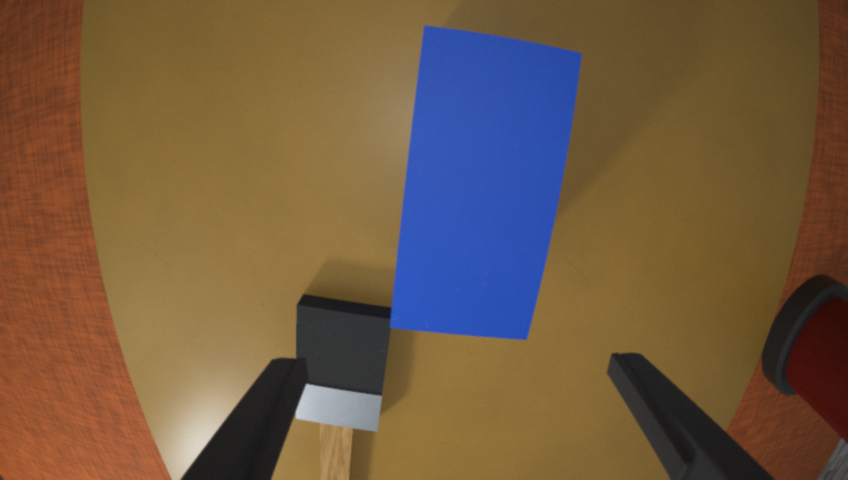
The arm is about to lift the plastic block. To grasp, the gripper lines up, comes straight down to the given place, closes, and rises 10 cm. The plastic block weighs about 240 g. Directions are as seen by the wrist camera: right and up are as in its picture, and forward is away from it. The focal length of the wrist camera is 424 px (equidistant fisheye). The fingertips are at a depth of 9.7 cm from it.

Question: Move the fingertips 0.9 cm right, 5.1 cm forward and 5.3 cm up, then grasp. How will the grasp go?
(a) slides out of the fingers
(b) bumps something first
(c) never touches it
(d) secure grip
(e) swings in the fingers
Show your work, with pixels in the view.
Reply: Open fingertips: [369, 178] and [575, 181]
Their height above the table: 3.6 cm
Way in: clear.
The fingers overlap it by 2.3 cm from their tips.
Width at the pads: 4.8 cm
Once gripped, the pads press on it about 5° from head-on.
Weight: about 240 g
Center of mass: [472, 179], 0.1 cm horizontally from the middle of where it's gripped
The pads can hold that.
Answer: d

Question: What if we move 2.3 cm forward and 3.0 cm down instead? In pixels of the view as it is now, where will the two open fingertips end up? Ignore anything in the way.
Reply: [333, 434] and [570, 430]

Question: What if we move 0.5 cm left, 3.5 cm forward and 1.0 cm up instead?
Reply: [320, 303] and [551, 303]
